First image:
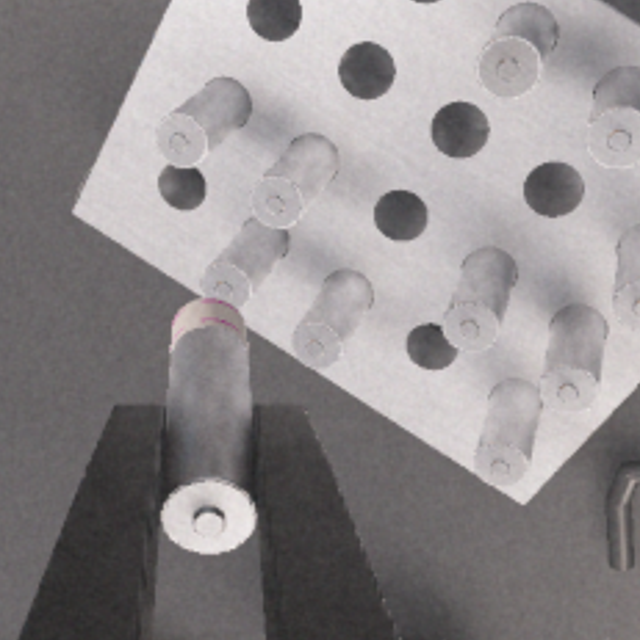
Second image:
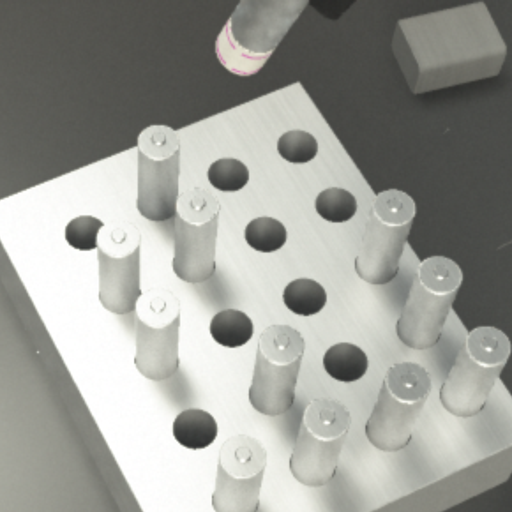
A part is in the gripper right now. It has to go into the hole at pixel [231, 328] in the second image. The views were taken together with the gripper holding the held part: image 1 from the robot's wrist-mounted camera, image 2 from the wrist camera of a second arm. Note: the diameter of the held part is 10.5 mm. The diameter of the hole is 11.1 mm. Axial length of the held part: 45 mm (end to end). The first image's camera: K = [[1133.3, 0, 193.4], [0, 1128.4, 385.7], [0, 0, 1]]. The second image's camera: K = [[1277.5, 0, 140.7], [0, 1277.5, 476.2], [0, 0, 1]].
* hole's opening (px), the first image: [400, 216]
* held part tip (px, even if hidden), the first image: [209, 329]
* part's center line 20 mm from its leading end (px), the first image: [209, 402]
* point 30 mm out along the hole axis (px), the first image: [367, 274]
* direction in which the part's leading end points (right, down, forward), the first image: [0.01, -0.50, 0.86]
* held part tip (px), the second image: [240, 51]
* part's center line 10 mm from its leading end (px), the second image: [257, 25]
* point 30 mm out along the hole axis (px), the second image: [239, 262]
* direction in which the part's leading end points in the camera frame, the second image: [-0.26, 0.19, 0.95]
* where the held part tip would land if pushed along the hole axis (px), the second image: [218, 273]
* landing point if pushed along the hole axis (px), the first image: [345, 155]
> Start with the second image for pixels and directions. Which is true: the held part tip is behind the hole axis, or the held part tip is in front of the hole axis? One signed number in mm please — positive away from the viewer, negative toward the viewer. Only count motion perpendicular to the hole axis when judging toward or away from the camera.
+16
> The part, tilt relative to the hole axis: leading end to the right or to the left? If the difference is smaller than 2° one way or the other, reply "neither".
left
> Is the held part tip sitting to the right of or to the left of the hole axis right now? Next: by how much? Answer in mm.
5 mm left
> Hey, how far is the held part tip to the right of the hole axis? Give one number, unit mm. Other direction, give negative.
-5
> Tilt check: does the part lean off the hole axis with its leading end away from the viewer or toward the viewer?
away
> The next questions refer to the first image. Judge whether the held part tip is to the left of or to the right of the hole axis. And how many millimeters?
12 mm left
